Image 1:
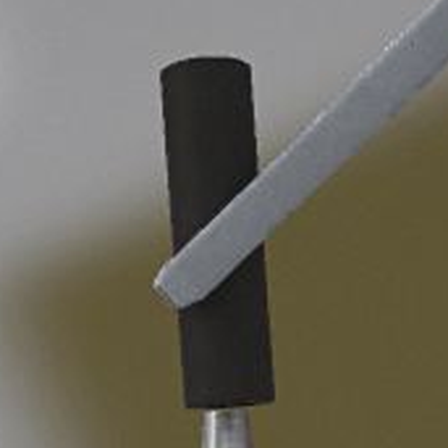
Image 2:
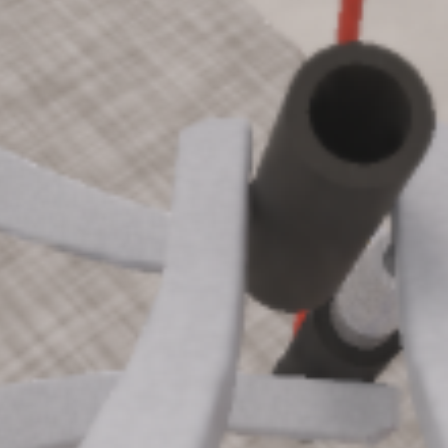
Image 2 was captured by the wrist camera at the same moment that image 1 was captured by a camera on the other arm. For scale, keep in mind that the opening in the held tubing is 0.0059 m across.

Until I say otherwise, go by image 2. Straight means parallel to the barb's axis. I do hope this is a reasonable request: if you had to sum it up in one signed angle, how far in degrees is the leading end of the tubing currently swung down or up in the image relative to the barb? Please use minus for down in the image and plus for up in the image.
-2°

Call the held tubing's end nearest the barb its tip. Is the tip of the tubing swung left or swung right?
It's swung left.

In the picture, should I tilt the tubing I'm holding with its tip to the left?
No

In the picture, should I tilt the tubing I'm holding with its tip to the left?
No

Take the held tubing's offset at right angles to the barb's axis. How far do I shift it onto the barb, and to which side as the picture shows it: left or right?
8.1 mm to the right

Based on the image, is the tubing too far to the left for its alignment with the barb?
Yes
